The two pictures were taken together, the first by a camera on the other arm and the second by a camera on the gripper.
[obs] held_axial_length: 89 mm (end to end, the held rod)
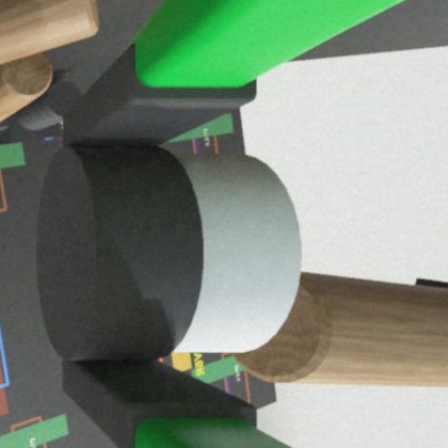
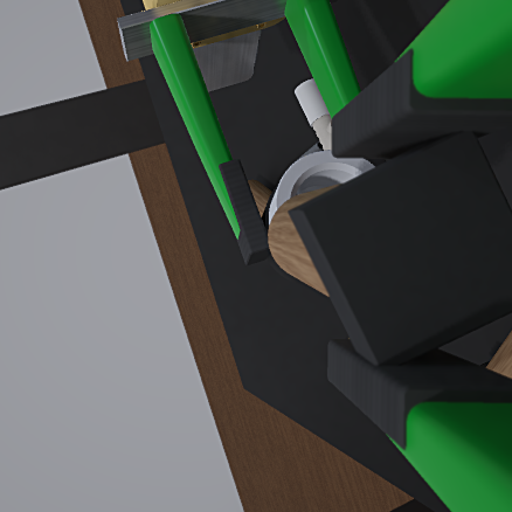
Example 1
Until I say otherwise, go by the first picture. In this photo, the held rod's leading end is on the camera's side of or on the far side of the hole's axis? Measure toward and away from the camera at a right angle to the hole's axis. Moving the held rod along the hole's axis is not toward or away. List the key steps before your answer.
The first picture: tip at [267, 324], hole at [229, 252]
The second picture: tip at [310, 236], hole at [335, 204]
Let g be the gap along the axis, d the offset away from the first picture's camera, and s the offset downward in the first picture
s ≈ 16.7 mm
In the first picture it looks 8.0 mm out along the axis: 0.85 g - 0.53 d + 0.04 s = 8.0
In the second picture it looks -0.2 mm across the axis (right is positive): 0.78 d - 0.63 s = -0.2
Solving: g = 16.9 mm, d = 13.2 mm
Answer: far side
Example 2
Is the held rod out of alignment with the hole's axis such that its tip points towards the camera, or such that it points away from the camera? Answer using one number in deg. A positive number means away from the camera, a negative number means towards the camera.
-17
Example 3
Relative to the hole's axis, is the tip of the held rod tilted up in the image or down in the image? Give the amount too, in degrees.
4° up
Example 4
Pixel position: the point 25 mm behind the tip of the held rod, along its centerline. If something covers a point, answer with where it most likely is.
[338, 329]
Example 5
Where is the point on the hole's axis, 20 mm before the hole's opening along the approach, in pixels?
[318, 252]
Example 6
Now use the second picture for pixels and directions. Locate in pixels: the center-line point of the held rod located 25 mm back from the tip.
[329, 238]
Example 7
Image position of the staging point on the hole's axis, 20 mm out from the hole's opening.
[351, 184]
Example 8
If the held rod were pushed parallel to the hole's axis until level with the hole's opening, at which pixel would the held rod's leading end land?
[300, 249]
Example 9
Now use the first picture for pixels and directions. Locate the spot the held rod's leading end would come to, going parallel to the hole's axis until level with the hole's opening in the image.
[200, 324]
